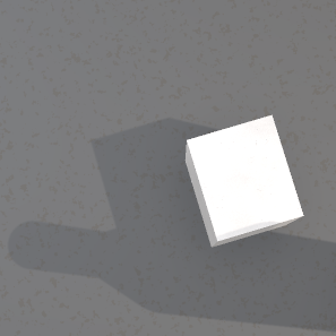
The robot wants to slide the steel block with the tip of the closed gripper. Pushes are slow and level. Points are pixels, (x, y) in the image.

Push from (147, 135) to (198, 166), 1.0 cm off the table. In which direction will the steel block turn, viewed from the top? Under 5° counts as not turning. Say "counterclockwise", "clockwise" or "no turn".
no turn

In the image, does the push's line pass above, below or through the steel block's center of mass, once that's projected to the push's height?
Through it

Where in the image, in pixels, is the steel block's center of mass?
(239, 185)

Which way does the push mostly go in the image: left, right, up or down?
right
